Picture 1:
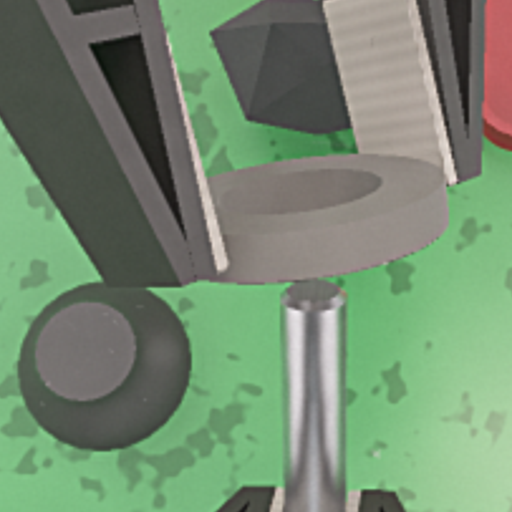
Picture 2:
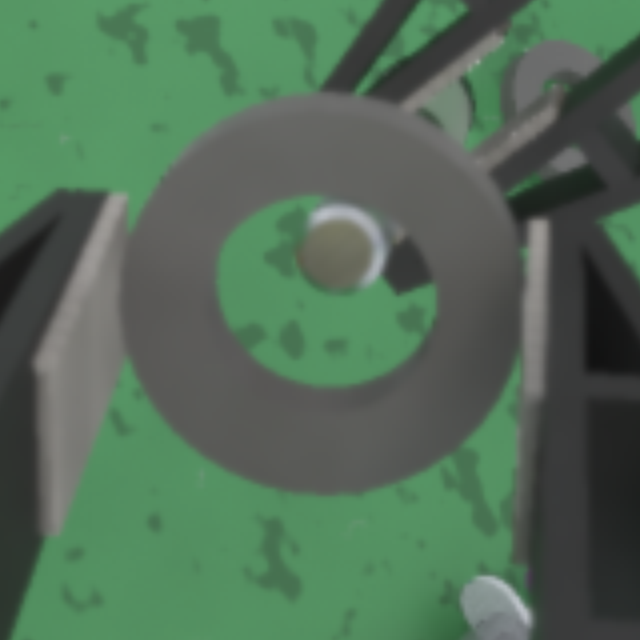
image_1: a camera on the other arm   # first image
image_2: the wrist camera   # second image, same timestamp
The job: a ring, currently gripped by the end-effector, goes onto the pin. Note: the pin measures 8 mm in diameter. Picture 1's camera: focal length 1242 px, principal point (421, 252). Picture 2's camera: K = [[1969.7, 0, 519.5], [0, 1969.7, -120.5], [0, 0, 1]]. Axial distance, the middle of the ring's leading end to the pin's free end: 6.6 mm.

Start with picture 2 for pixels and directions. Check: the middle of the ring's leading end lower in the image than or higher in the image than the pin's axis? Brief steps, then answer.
Leading end at (328, 281), pin at (338, 253)
Gap along the axis ≈ 6.6 mm
Pushed straight on, it lands at (337, 265)
Its miss has a component of 12.0 px down in the image
Scale that way ≈ 11.39 px/mm
Offset = 12.0 / 11.39 = 1.1 mm
Final answer: lower

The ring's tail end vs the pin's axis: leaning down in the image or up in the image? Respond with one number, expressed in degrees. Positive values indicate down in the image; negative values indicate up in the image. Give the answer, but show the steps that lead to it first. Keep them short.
Leading end at (328, 281)
10 mm back along its center line: (314, 328)
If it were straight, that would be at (313, 308)
The difference has a component of 20.4 px down in the image
At about 12.58 px/mm, that's 20.4 / 12.58 = 1.6 mm
Its tail end leans asin(1.6 / 10) = 9° that way, so its leading end points up in the image
Final answer: +9

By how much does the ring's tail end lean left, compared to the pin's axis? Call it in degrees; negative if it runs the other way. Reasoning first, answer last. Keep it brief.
Leading end at (328, 281)
10 mm back along its center line: (314, 328)
If it were straight, that would be at (313, 308)
The difference has a component of 0.9 px right
At about 12.59 px/mm, that's 0.9 / 12.59 = 0.1 mm
Its tail end leans asin(0.1 / 10) = 1° that way, so its leading end points left
Final answer: -1
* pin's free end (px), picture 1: (313, 290)
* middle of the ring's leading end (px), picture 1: (306, 236)
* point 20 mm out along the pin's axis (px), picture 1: (312, 126)
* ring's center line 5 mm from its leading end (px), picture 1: (301, 194)
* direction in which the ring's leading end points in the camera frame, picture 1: [0.10, 0.95, 0.30]
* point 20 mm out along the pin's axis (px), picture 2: (308, 305)
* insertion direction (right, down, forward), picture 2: [0.02, -0.01, 1.00]
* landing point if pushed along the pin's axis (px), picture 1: (307, 287)

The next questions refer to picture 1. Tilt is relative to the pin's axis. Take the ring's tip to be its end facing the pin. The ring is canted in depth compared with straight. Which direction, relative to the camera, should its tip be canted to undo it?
Away from the camera

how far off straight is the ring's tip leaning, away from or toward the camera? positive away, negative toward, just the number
-6°

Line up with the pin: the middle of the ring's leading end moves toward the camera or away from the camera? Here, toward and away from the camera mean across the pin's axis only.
toward

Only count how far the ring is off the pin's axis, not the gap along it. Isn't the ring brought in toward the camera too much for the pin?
No
